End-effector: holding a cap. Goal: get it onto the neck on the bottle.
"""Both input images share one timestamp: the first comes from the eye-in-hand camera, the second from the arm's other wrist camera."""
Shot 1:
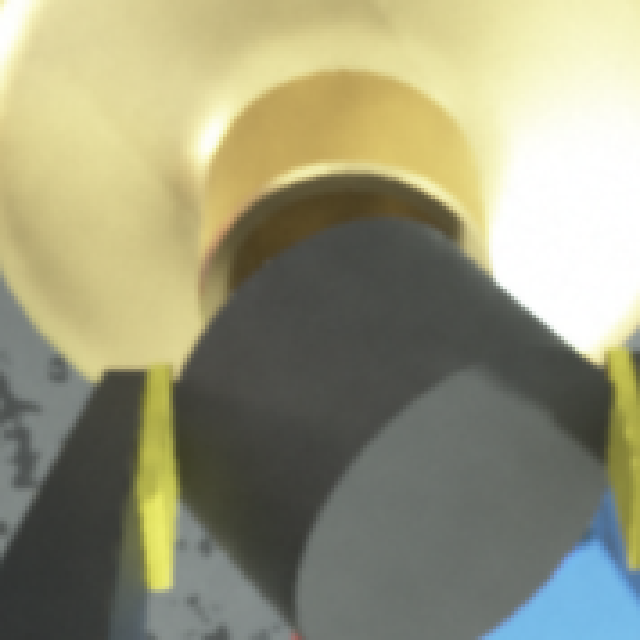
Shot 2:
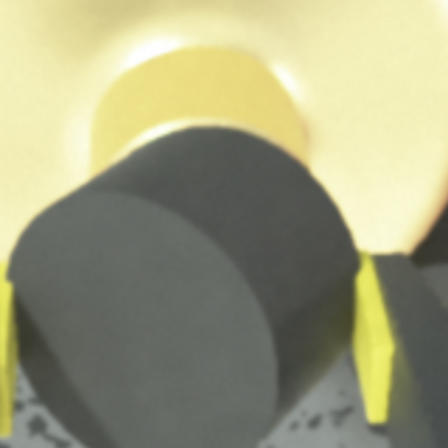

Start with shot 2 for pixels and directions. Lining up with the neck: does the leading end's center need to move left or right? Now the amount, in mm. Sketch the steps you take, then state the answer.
Leading end at (231, 262), neck at (204, 222)
Gap along the axis ≈ 11.1 mm
Pushed straight on, it lands at (225, 211)
Its miss has a component of 21.7 px right
Scale that way ≈ 8.25 px/mm
Offset = 21.7 / 8.25 = 2.6 mm
=> 2.6 mm left

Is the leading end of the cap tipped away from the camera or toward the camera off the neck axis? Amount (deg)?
11° away

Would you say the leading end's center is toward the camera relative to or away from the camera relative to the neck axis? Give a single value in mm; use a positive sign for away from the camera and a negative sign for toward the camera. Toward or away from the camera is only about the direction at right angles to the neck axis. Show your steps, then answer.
Shot 2: leading end at (231, 262), neck at (204, 222)
Shot 1: leading end at (324, 380), neck at (348, 299)
Let g be the gap along the axis, d the offset away from shot 2's camera, and s the offset to the right in shot 2
s ≈ 2.6 mm
In shot 2 it looks 4.8 mm out along the axis: 0.54 g + 0.84 d - 0.01 s = 4.8
In shot 1 it looks 7.1 mm out along the axis: 0.53 g - 0.85 d + 0.07 s = 7.1
Solving: g = 11.0 mm, d = -1.3 mm
=> -1.3

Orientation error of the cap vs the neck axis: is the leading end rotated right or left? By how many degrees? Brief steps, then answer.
Leading end at (231, 262)
20 mm back along its center line: (140, 337)
If it were straight, that would be at (244, 369)
The difference has a component of 100.5 px left
At about 9.56 px/mm, that's 100.5 / 9.56 = 10.5 mm
Its tail end leans asin(10.5 / 20) = 32° that way, so its leading end points right
=> 32° right
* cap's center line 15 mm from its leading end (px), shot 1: (422, 476)
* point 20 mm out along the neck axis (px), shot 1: (354, 423)
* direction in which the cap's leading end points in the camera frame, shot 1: [-0.58, -0.54, 0.61]
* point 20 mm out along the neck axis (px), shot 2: (214, 319)
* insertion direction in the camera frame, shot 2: [-0.05, -0.57, 0.82]
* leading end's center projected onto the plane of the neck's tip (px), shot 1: (322, 313)

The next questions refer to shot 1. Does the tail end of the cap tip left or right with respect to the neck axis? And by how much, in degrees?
33° right

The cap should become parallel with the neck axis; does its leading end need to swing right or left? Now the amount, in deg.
33° right
